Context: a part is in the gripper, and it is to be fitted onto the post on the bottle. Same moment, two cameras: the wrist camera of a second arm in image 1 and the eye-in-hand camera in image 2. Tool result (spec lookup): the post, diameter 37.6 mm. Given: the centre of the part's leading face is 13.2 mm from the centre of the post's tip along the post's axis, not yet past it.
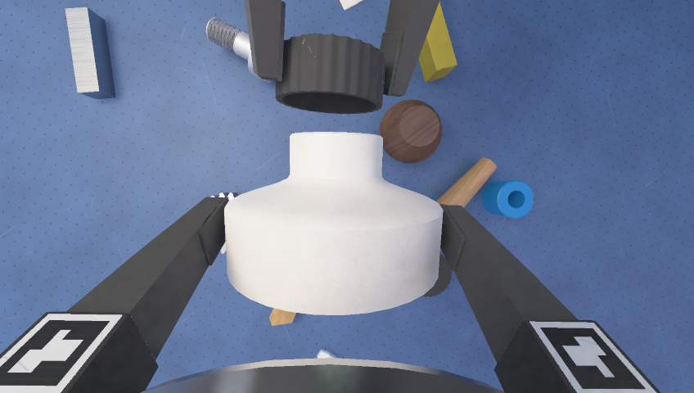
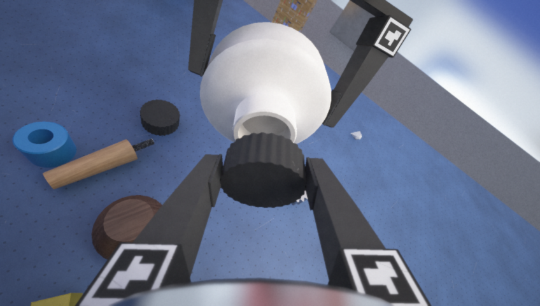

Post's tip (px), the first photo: [336, 135]
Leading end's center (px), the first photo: [329, 104]
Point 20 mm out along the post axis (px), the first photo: [337, 84]
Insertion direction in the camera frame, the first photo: [-0.02, 0.99, 0.15]
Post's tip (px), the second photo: [264, 136]
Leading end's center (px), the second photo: [265, 160]
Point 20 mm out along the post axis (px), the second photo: [263, 163]
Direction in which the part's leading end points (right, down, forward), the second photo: [0.05, -0.76, 0.65]
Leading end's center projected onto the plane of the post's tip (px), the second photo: [265, 143]
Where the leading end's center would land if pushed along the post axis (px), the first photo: [329, 136]
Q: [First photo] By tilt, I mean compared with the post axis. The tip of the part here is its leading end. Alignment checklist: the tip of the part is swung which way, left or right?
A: left
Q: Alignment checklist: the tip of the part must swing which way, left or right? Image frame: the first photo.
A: right
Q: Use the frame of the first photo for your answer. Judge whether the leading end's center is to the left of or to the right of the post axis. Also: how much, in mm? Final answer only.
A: Left, 3.1 mm
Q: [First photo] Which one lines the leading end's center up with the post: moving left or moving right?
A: Right
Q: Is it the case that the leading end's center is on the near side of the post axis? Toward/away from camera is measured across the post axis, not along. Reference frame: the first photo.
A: No
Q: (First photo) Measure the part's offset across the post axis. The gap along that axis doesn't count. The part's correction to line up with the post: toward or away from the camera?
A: Toward
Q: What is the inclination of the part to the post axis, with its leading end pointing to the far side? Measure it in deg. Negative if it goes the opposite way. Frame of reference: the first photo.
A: -0.8
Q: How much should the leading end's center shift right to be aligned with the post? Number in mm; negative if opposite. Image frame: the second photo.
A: -0.9
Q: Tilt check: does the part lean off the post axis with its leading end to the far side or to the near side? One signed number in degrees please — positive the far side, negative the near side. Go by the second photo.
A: +0.1
